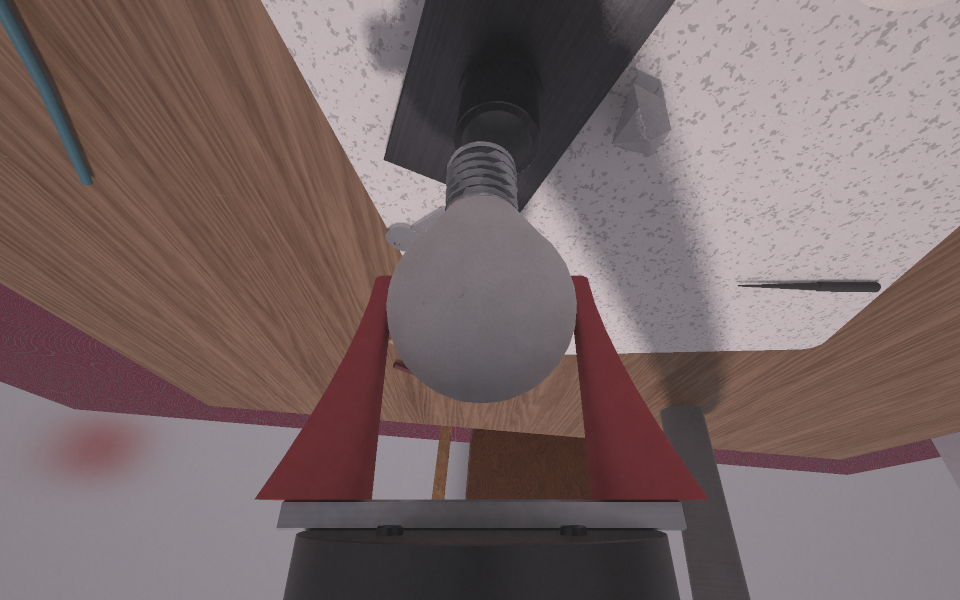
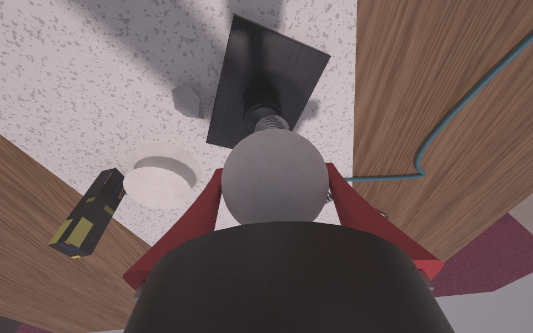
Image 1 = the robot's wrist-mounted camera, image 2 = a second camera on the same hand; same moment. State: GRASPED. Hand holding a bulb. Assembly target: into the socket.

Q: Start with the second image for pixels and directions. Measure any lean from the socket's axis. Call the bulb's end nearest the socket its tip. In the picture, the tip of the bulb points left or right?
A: right
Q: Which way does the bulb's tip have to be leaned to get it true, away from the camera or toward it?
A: Toward
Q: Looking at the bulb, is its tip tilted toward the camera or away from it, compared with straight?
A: away
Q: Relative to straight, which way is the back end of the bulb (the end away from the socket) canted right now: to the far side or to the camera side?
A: Camera side
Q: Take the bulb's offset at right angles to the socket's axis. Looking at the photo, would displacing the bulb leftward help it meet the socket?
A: Yes
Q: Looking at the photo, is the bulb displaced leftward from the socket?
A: No
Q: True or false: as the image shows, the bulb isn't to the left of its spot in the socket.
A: True
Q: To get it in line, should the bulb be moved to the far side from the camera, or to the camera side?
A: To the far side from the camera, 1 mm.
